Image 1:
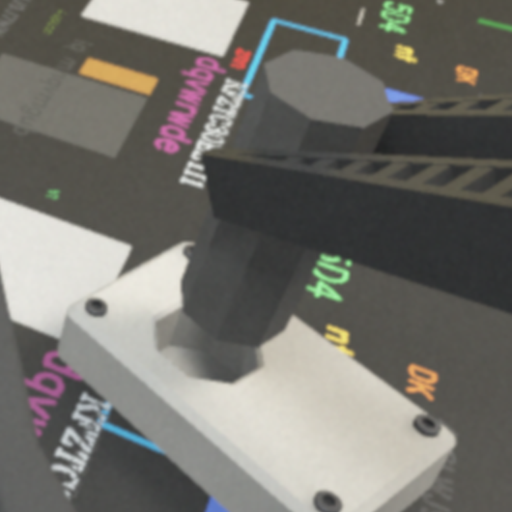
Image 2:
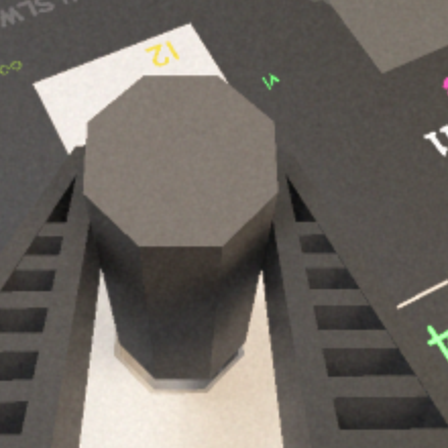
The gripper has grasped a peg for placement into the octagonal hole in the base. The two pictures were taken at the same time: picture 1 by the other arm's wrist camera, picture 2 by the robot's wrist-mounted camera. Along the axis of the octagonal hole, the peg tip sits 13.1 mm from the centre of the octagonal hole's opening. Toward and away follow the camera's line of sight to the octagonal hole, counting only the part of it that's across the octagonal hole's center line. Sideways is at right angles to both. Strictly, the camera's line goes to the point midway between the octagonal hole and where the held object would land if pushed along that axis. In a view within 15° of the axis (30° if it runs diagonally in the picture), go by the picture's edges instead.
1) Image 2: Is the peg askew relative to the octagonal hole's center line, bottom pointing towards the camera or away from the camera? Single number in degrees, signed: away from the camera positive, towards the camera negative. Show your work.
If it were straight, the peg would be seen about 20° from end-on
It's seen about 17° from end-on
Its rear end leans 20 - 17 = 3° towards the camera, so its bottom points away from the camera
So: 3
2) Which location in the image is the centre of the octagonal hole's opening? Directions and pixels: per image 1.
(207, 340)
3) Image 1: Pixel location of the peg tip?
(231, 305)
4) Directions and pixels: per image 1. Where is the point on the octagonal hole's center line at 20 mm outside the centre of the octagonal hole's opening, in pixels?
(228, 278)
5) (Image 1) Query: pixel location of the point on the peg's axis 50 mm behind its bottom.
(306, 134)
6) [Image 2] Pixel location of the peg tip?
(182, 317)
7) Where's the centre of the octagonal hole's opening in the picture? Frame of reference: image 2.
(179, 329)
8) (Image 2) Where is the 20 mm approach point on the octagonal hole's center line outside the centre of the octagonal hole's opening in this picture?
(178, 289)
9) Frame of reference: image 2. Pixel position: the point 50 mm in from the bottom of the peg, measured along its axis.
(181, 199)
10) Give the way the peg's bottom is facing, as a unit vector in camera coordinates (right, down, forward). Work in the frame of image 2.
[-0.04, 0.47, 0.88]
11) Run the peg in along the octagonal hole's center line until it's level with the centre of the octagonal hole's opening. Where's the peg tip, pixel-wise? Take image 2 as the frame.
(182, 341)
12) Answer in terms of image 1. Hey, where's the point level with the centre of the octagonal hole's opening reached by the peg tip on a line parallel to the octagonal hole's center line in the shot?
(217, 346)
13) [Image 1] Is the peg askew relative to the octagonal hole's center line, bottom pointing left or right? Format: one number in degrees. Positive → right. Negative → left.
-3
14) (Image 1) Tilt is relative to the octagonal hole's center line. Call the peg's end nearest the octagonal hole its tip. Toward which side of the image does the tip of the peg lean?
Left
